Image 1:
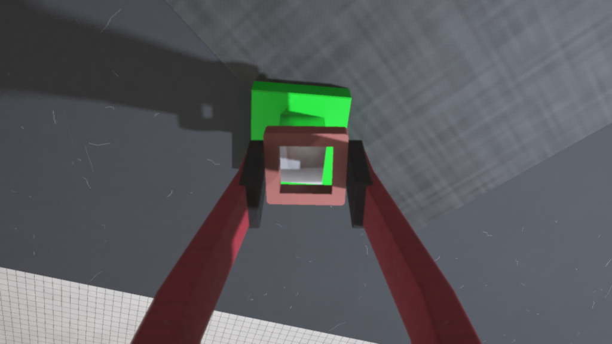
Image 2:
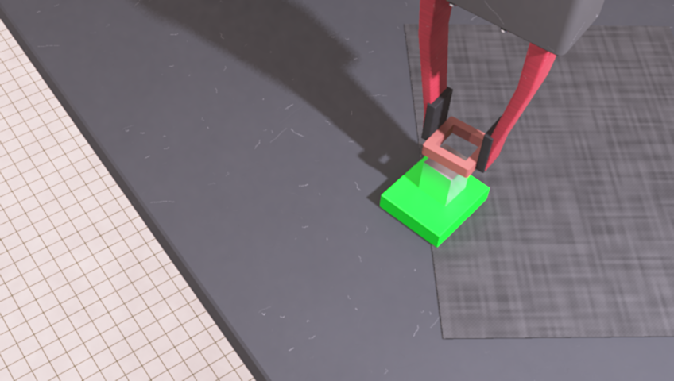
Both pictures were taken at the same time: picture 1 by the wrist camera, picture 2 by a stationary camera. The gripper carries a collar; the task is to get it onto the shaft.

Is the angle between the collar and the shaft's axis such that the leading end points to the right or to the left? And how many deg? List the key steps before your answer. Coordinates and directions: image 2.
Leading end at (457, 150)
10 mm back along its center line: (460, 140)
If it were straight, that would be at (460, 141)
The difference has a component of 0.2 px to the left
At about 1.48 px/mm, that's 0.2 / 1.48 = 0.1 mm
Its back end leans asin(0.1 / 10) = 1° that way, so its leading end points to the right
Answer: 1° right
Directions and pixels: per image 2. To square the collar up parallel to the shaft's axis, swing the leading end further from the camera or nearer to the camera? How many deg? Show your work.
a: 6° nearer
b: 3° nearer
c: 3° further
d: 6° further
If it were straight, the collar would be seen about 42° from end-on
It's seen about 45° from end-on
Its back end leans 45 - 42 = 3° further from the camera, so its leading end points nearer to the camera
Answer: c
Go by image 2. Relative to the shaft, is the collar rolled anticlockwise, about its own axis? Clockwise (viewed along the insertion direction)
Yes
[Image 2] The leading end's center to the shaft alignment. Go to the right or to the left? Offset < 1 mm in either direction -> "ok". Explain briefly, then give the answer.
Leading end at (457, 150), shaft at (448, 161)
Gap along the axis ≈ 8.6 mm
Pushed straight on, it lands at (455, 158)
Its miss has a component of 7.1 px to the right
Scale that way ≈ 1.45 px/mm
Offset = 7.1 / 1.45 = 4.9 mm
Answer: Left
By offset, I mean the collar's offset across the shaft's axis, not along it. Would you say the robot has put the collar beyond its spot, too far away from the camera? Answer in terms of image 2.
Yes
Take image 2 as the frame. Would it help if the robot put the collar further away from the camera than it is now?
No
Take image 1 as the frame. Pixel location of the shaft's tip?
(300, 162)
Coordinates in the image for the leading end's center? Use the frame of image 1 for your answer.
(306, 162)
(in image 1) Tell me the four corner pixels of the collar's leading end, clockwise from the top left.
(265, 125), (347, 126), (343, 195), (268, 194)
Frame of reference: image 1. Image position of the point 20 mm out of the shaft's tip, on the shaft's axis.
(299, 185)
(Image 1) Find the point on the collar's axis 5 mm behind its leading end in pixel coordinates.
(305, 167)
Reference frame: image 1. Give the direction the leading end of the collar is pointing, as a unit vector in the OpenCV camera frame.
[0.03, -0.50, 0.87]
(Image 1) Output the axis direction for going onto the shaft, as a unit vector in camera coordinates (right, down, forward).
[0.00, -0.53, 0.85]
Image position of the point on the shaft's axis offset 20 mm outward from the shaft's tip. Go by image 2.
(452, 142)
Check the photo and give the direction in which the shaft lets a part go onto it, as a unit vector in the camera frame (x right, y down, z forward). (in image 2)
[-0.04, 0.61, 0.79]
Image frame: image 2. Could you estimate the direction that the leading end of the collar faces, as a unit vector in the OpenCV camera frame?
[-0.04, 0.65, 0.76]
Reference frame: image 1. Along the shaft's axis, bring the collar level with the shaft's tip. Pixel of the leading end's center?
(306, 153)
